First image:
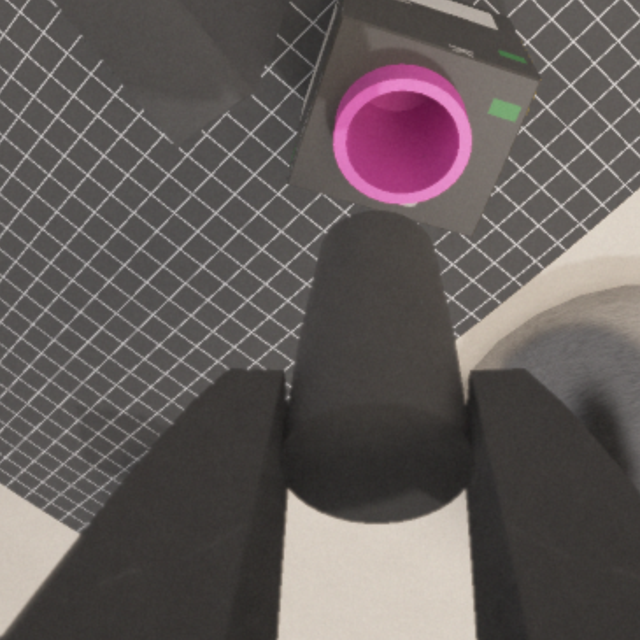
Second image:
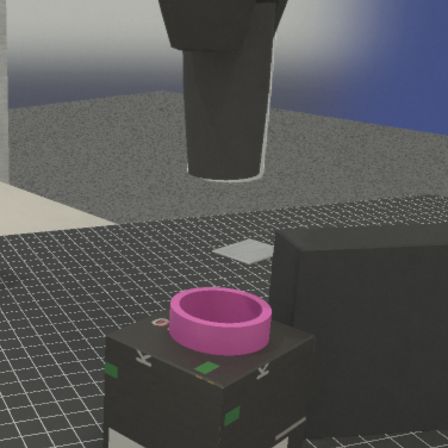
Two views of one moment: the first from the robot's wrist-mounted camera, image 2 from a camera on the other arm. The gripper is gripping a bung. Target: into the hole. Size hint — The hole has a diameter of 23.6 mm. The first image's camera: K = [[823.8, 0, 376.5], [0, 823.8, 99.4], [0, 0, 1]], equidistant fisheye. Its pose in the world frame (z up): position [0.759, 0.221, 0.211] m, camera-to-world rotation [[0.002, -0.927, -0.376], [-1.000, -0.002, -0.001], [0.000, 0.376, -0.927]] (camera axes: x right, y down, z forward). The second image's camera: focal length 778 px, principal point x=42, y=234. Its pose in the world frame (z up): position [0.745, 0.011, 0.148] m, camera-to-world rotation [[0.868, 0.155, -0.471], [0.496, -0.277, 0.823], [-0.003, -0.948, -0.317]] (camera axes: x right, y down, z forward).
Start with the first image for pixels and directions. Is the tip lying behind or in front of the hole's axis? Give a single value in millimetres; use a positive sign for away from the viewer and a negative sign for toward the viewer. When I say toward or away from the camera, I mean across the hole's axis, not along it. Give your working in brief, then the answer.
The first image: tip at x=377, y=259, hole at x=402, y=143
The second image: tip at x=223, y=172, hole at x=220, y=305
Let g be the gap along the axis, d the offset away from the first image's camera, and s the offset to the right in the first image
s ≈ -5.4 mm
In the first image it looks 19.1 mm out along the axis: 0.43 g + 0.9 d + 0.03 s = 19.1
In the second image it looks 37.5 mm out along the axis: 0.92 g + 0.09 d - 0.38 s = 37.5
Solving: g = 38.2 mm, d = 3.1 mm
Answer: 3.1
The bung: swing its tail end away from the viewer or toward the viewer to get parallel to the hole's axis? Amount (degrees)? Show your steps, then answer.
Tip at x=377, y=259
30 mm back along its center line: x=377, y=385
If it were straight, that would be at x=377, y=378
The difference has a component of 7.2 px away from the viewer
At about 5.36 px/mm, that's 7.2 / 5.36 = 1.3 mm
Its tail end leans asin(1.3 / 30) = 2° that way, so its tip points toward the viewer
Answer: Toward, 2 degrees
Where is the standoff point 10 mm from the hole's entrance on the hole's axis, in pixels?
x=404, y=165
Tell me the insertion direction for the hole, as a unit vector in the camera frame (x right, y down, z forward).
[0.00, -0.38, 0.93]
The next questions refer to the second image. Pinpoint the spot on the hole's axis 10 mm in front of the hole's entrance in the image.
x=222, y=273
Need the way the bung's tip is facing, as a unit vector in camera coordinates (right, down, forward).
[0.04, 0.95, 0.29]
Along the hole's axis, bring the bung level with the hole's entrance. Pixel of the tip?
x=214, y=297
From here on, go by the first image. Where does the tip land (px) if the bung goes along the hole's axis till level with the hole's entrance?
x=377, y=158
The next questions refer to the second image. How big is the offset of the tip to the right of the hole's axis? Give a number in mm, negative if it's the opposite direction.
-1.9
